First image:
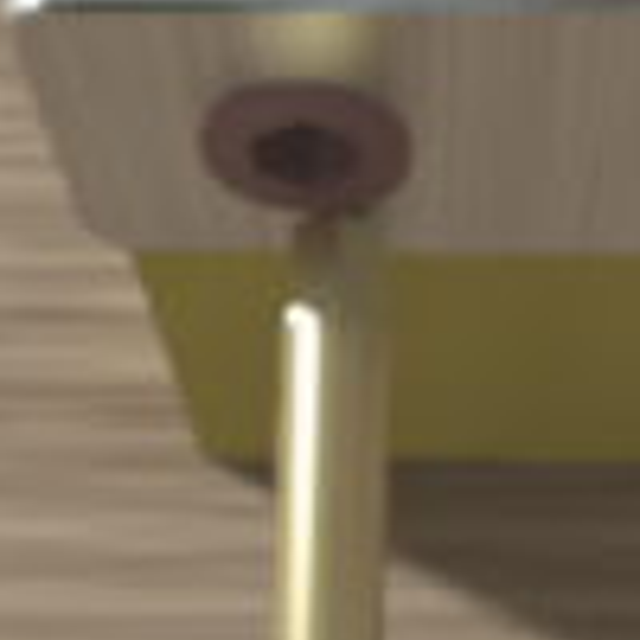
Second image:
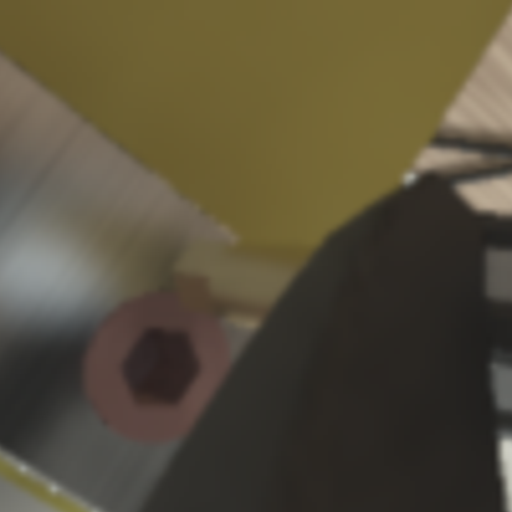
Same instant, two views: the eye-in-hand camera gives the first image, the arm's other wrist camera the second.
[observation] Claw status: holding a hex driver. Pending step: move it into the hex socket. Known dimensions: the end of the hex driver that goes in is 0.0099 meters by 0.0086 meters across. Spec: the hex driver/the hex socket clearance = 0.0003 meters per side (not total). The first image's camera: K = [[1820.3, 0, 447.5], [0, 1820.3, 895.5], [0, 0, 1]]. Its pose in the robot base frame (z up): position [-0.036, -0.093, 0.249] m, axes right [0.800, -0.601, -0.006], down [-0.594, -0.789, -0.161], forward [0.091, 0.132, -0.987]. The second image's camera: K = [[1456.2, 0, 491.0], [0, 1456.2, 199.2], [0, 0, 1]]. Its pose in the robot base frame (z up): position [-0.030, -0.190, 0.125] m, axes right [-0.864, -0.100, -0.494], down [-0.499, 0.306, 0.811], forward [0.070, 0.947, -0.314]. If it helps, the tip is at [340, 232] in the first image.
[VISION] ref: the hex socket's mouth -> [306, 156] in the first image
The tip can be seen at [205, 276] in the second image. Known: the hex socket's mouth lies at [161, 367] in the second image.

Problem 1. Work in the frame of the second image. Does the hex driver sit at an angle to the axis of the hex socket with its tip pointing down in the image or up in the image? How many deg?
down, 2°
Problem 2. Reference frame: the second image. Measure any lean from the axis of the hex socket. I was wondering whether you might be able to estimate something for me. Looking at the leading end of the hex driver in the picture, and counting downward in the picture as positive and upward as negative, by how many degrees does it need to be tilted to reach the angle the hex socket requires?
-2°
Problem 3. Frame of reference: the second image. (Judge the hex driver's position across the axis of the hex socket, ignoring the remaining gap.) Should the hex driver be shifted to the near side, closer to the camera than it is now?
Yes
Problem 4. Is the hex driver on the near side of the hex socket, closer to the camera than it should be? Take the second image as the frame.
No
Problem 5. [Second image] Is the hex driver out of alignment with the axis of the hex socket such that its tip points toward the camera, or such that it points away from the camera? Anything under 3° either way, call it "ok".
ok
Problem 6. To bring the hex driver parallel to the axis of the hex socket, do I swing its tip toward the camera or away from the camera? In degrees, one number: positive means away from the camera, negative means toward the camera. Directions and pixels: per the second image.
1
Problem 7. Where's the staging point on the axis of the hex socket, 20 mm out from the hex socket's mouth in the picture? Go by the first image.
[301, 377]
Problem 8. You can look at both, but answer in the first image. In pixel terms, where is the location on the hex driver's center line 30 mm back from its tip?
[330, 551]
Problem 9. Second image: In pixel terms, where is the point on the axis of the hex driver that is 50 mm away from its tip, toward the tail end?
[461, 313]
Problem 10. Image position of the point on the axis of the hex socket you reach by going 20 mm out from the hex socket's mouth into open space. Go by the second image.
[240, 395]
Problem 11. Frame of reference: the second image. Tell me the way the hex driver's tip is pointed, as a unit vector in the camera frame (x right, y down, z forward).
[-0.63, -0.03, 0.77]
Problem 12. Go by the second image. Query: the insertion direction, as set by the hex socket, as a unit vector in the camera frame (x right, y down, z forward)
[-0.61, -0.06, 0.79]
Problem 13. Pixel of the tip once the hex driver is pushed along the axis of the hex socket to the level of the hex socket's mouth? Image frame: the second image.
[203, 276]
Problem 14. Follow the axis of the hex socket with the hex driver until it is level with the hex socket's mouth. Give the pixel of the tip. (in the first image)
[340, 229]
